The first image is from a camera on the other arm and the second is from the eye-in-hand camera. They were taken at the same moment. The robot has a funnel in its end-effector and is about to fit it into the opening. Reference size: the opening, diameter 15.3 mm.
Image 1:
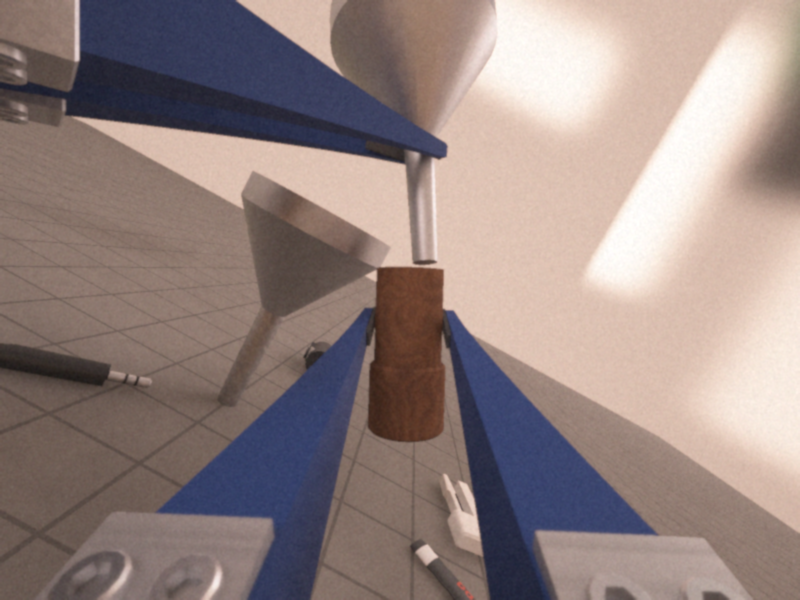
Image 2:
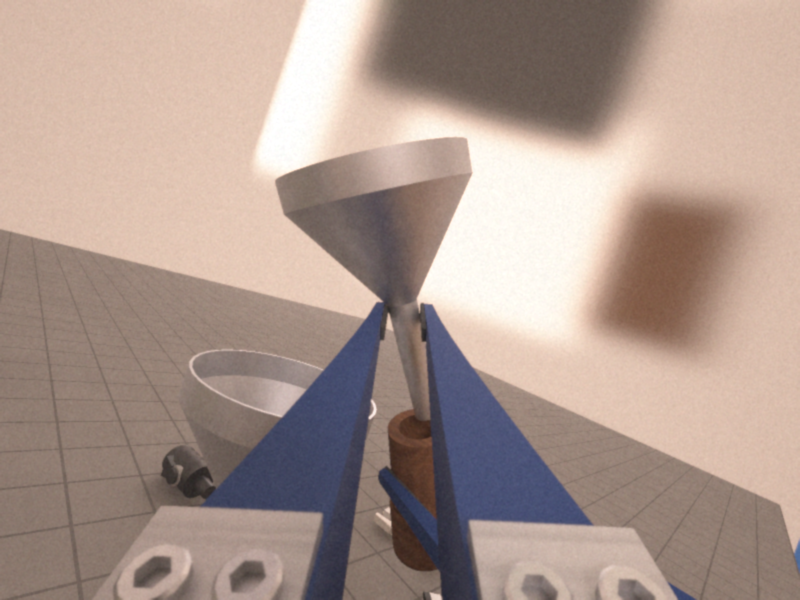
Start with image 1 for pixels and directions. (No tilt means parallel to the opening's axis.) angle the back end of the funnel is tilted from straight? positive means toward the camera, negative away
-8.0°
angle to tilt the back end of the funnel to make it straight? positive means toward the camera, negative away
+8.0°
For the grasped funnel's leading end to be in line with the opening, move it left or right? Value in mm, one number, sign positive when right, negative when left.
-5
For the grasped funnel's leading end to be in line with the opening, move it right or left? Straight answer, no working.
Left
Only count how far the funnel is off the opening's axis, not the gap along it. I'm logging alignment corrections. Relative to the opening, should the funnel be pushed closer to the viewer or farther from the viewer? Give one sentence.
It should be pushed closer to the viewer.
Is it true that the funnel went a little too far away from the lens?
Yes
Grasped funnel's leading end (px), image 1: [424, 262]
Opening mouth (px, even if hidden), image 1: [410, 269]
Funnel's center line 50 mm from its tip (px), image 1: [417, 129]
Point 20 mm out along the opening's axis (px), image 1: [412, 211]
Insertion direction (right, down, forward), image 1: [-0.03, 1.00, 0.01]
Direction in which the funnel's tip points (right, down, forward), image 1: [0.04, 0.99, -0.14]
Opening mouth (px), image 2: [418, 426]
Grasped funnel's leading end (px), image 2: [426, 413]
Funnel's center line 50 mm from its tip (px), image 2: [399, 288]
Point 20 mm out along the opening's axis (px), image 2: [416, 378]
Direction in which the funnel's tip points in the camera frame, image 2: [0.21, 0.95, 0.23]
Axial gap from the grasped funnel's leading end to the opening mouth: 2 mm
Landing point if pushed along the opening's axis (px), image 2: [426, 419]
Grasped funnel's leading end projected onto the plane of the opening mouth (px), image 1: [424, 269]
